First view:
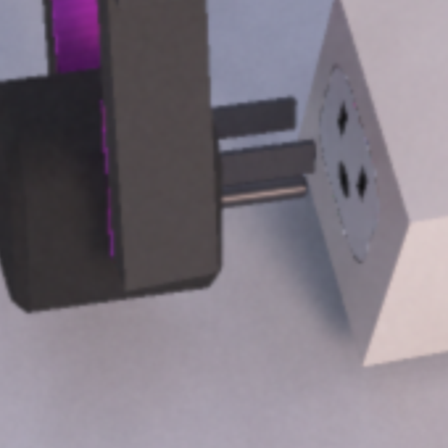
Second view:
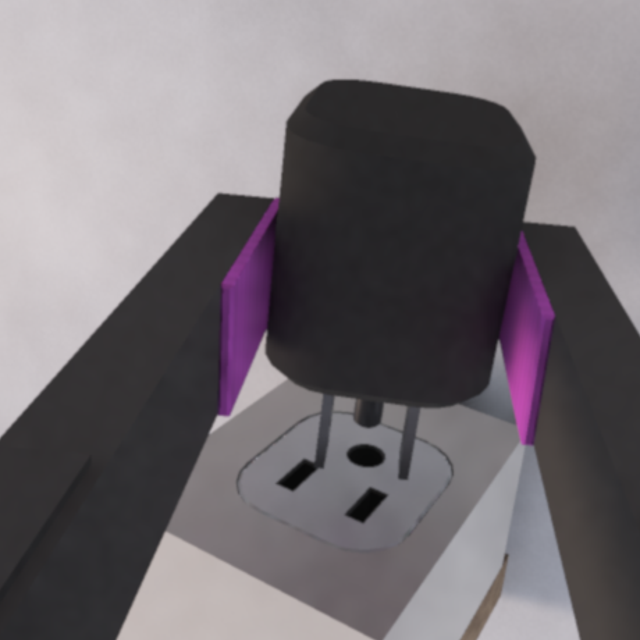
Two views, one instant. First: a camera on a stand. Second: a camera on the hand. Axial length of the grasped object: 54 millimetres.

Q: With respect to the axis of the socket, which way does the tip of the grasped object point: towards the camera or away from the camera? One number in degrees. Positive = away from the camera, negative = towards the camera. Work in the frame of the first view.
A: -1

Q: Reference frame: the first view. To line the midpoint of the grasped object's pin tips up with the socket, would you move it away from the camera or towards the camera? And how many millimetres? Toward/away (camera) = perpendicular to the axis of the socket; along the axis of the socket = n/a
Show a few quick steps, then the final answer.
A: The first view: tip at (305, 157), socket at (348, 164)
The second view: tip at (364, 442), socket at (348, 472)
Let g be the gap along the axis, d the offset away from the first view's camera, and s the offset downward in the first view
s ≈ -2.5 mm
In the first view it looks 7.1 mm out along the axis: 0.97 g + 0.23 d = 7.1
In the second view it looks 2.0 mm across the axis (right is positive): 0.79 d - 0.61 s = 2.0
Solving: g = 7.2 mm, d = 0.6 mm
Answer: Towards, 0.6 mm

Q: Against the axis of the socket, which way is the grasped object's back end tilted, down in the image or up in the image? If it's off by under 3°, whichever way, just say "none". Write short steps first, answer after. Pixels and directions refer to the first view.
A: Tip at (305, 157)
50 mm back along its center line: (23, 195)
If it were straight, that would be at (25, 205)
The difference has a component of 10.6 px up in the image
At about 5.81 px/mm, that's 10.6 / 5.81 = 1.8 mm
Its back end leans asin(1.8 / 50) = 2° that way, so its tip points down in the image
Answer: none

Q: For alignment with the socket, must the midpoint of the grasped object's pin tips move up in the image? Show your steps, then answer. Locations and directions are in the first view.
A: Tip at (305, 157), socket at (348, 164)
Gap along the axis ≈ 7.2 mm
Pushed straight in, it lands at (344, 150)
Its miss has a component of 14.6 px up in the image
Scale that way ≈ 5.75 px/mm
Offset = 14.6 / 5.75 = 2.5 mm
Answer: No

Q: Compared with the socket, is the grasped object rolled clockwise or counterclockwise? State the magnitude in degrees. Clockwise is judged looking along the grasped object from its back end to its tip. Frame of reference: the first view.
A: Counterclockwise, 26°
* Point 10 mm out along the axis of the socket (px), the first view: (292, 174)
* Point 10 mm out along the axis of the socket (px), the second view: (354, 420)
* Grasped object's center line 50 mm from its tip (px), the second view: (410, 139)
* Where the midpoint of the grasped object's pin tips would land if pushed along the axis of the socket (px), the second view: (360, 480)

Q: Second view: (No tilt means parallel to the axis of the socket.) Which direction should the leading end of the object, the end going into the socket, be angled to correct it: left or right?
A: right

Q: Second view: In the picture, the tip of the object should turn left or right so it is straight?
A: right

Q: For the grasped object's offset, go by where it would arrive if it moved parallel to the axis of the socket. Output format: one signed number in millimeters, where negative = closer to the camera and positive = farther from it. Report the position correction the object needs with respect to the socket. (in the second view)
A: 1.6

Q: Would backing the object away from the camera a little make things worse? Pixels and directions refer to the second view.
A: No
